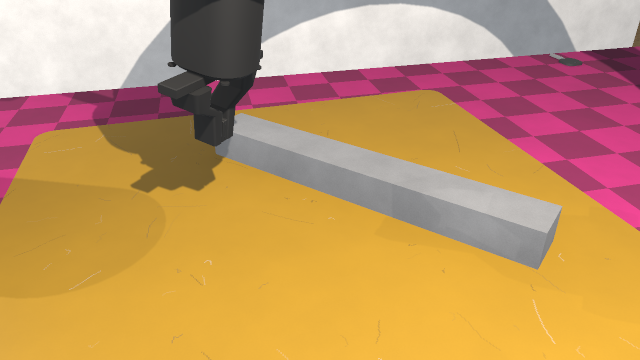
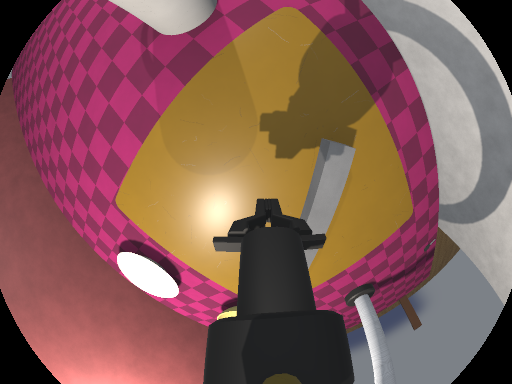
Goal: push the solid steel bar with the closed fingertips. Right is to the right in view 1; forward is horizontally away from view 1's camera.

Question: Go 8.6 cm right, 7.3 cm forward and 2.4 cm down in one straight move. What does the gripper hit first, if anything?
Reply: Nothing
